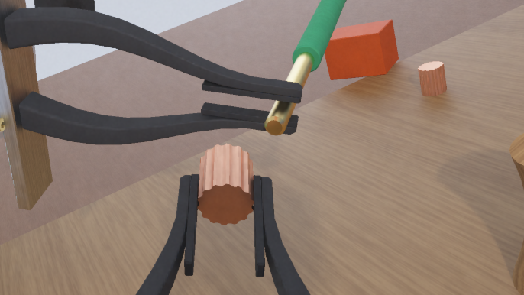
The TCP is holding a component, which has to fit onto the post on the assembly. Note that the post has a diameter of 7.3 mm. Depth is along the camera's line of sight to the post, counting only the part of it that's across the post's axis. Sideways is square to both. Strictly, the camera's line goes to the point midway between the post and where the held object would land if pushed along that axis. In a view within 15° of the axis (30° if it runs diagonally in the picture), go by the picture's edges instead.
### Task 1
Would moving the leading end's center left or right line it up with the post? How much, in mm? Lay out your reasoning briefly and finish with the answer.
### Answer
Leading end at (226, 164), post at (274, 127)
Gap along the axis ≈ 22.7 mm
Pushed straight on, it lands at (245, 130)
Its miss has a component of 24.8 px left
Scale that way ≈ 2.95 px/mm
Offset = 24.8 / 2.95 = 8.4 mm
Answer: 8.4 mm right
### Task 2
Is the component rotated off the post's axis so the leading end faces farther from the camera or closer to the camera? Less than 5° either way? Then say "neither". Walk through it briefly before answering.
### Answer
Leading end at (226, 164)
10 mm back along its center line: (225, 185)
If it were straight, that would be at (216, 181)
The difference has a component of 0.5 px farther from the camera
At about 2.64 px/mm, that's 0.5 / 2.64 = 0.2 mm
Its rear end leans asin(0.2 / 10) = 1° that way, so its leading end points closer to the camera
Answer: neither
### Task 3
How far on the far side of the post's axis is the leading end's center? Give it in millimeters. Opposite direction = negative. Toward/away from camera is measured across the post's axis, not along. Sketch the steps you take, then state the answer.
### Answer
Leading end at (226, 164), post at (274, 127)
Gap along the axis ≈ 22.7 mm
Pushed straight on, it lands at (245, 130)
Its miss has a component of 16.1 px farther from the camera
Scale that way ≈ 2.54 px/mm
Offset = 16.1 / 2.54 = 6.3 mm
Answer: 6.3
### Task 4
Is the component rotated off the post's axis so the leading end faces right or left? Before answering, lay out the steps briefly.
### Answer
Leading end at (226, 164)
10 mm back along its center line: (225, 185)
If it were straight, that would be at (216, 181)
The difference has a component of 10.0 px right
At about 3.35 px/mm, that's 10.0 / 3.35 = 3.0 mm
Its rear end leans asin(3.0 / 10) = 17° that way, so its leading end points left
Answer: left
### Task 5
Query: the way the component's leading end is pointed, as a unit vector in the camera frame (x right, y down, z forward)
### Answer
[0.00, -0.69, 0.73]
